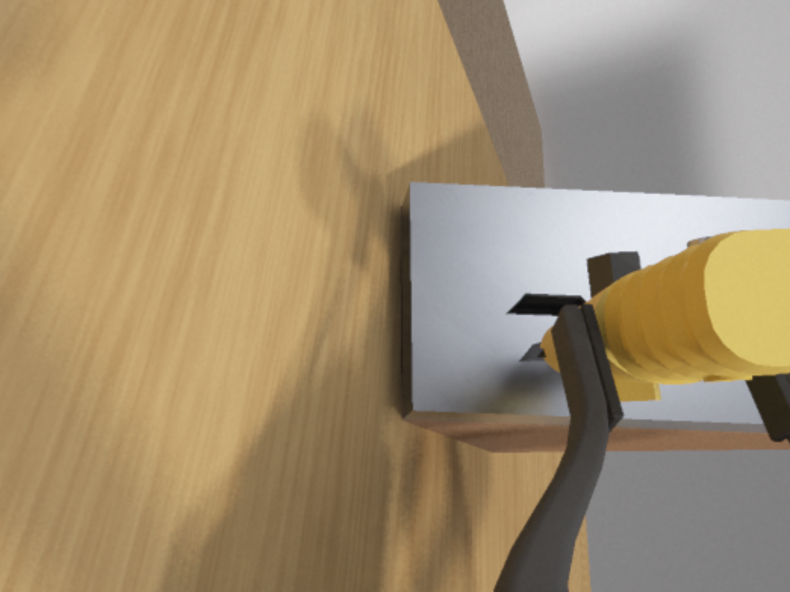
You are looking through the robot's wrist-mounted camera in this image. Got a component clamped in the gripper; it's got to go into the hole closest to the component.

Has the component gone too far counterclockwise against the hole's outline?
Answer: Yes
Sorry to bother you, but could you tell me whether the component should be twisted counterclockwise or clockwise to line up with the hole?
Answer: Clockwise
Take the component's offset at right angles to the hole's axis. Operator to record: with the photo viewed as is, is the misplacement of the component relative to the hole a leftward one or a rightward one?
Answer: Leftward
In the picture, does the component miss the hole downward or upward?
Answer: It misses downward in the picture.
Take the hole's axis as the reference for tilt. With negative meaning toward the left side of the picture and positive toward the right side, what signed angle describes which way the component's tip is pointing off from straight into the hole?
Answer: +3°
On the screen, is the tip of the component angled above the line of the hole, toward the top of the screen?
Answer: Yes
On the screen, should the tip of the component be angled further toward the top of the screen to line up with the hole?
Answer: No
